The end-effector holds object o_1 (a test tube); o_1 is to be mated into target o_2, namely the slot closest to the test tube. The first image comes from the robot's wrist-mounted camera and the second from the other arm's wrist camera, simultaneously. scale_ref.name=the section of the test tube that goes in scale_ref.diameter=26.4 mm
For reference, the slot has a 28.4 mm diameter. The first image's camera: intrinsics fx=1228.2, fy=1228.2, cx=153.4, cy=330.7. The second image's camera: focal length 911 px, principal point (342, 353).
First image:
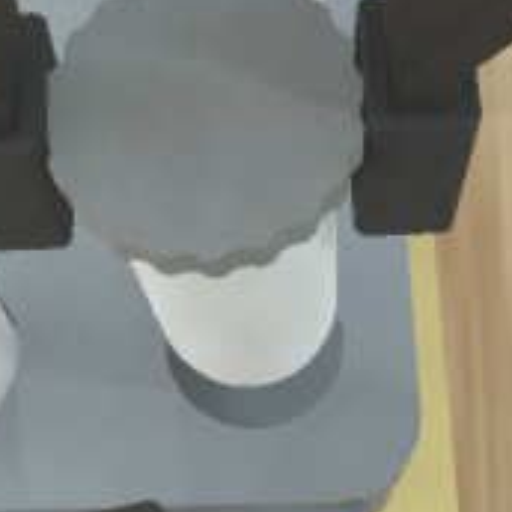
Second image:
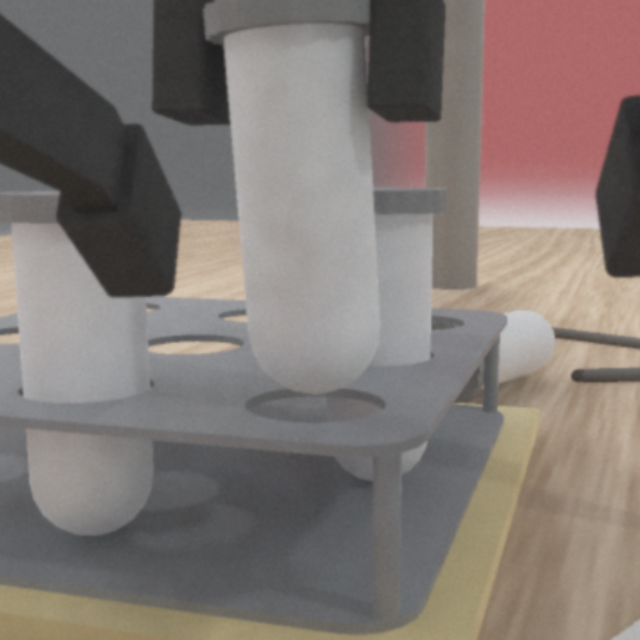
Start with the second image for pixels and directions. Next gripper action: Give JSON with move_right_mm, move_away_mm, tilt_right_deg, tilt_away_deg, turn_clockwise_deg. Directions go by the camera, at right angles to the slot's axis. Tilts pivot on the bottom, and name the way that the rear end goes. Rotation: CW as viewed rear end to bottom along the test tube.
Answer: {"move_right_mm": -0.7, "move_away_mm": -2.4, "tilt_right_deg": 4, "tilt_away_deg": 0, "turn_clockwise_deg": 0}
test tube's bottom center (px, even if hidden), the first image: (252, 322)
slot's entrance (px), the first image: (254, 341)
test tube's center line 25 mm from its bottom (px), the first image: (240, 269)
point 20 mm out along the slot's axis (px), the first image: (252, 299)
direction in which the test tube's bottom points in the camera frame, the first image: [0.15, 0.29, 0.95]
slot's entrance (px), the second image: (315, 403)
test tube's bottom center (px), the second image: (318, 390)
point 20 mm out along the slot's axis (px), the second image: (314, 305)
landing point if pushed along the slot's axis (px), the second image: (318, 400)
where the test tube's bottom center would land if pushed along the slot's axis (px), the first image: (252, 326)
